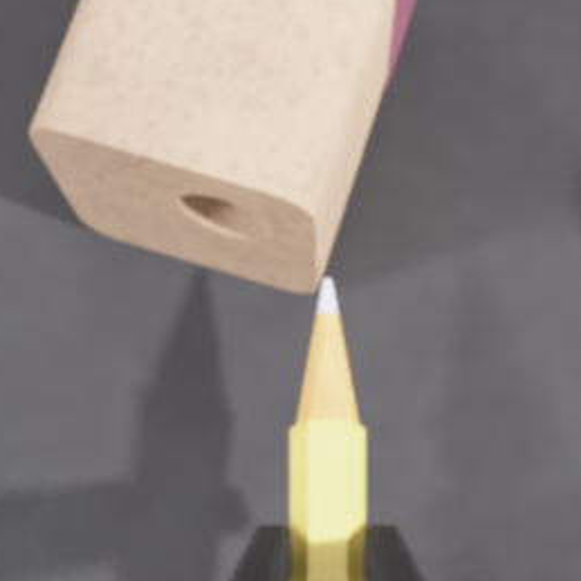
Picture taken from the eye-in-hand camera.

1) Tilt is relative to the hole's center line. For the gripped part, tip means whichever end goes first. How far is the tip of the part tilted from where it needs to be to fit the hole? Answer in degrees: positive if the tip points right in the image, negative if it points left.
-16.4°
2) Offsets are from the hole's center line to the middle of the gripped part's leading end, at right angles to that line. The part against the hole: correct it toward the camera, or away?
toward the camera
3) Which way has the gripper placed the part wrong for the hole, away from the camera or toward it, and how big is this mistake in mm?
Away from the camera, 5 mm.
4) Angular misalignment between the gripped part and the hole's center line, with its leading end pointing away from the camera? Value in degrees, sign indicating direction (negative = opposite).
7.2
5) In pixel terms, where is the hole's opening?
[225, 218]
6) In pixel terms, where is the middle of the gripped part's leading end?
[327, 279]
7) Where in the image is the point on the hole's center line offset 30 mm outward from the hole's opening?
[147, 441]
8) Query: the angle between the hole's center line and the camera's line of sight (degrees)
71.9°
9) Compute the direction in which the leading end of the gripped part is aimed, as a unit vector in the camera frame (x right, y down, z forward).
[0.00, -0.96, 0.27]
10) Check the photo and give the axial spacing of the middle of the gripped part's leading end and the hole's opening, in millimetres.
2 mm
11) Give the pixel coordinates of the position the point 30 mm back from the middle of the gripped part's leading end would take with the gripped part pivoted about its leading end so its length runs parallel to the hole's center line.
[256, 497]
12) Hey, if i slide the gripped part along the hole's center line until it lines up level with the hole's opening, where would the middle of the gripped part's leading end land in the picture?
[331, 266]
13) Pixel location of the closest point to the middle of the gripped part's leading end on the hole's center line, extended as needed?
[220, 231]
